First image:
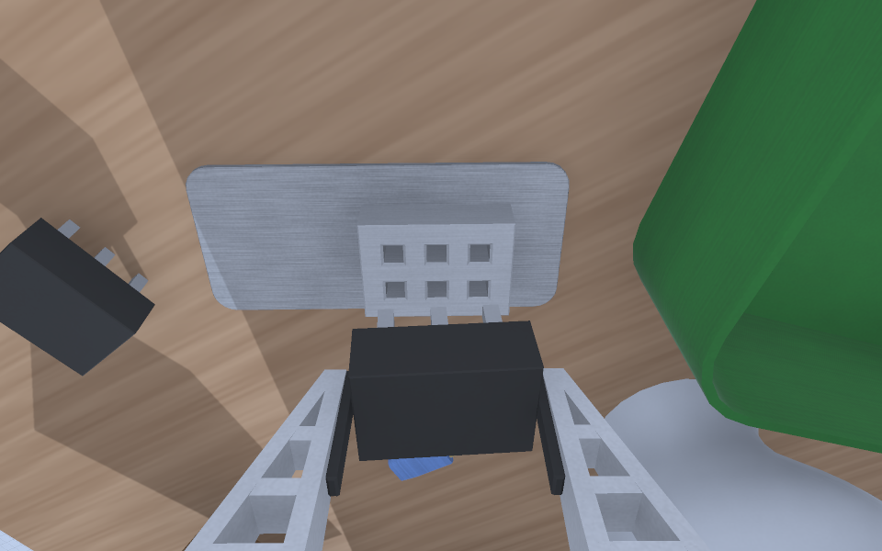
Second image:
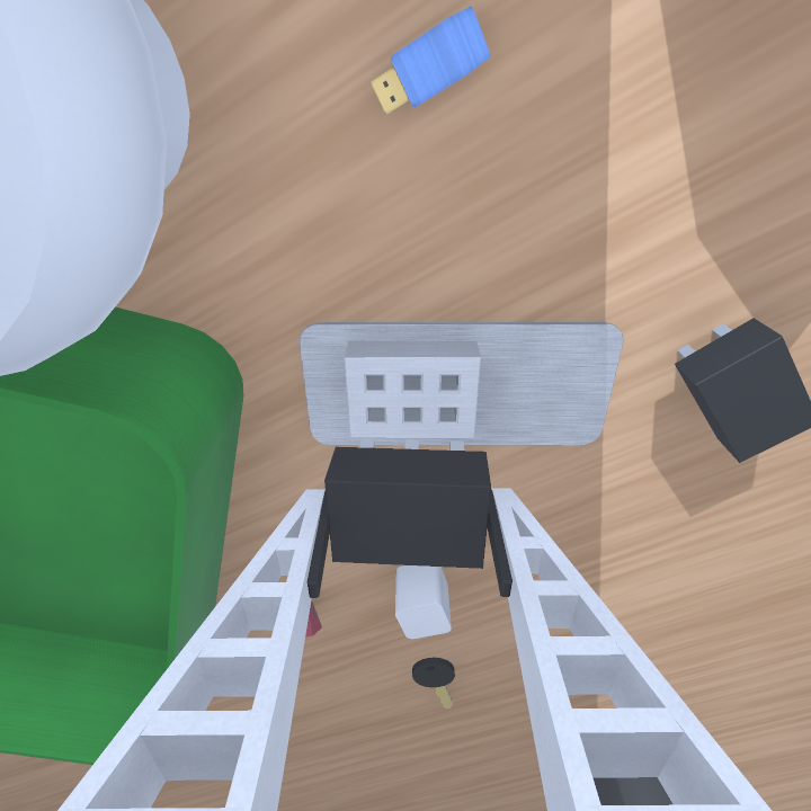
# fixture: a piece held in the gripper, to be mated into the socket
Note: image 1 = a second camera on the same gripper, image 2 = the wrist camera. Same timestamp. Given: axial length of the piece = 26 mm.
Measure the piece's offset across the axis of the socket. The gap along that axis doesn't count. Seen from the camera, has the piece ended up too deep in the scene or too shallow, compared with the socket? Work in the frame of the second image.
Too deep
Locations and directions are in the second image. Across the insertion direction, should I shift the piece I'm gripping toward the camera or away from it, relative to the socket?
I should shift it toward the camera.
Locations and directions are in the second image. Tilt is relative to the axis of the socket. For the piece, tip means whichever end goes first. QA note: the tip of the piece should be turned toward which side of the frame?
Left
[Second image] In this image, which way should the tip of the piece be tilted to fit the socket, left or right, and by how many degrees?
Left, 3 degrees
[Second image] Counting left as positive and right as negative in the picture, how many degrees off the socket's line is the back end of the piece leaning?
3°
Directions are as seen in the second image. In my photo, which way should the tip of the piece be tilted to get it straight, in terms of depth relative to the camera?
Toward the camera
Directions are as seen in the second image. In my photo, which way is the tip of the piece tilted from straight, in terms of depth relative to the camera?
Away from the camera
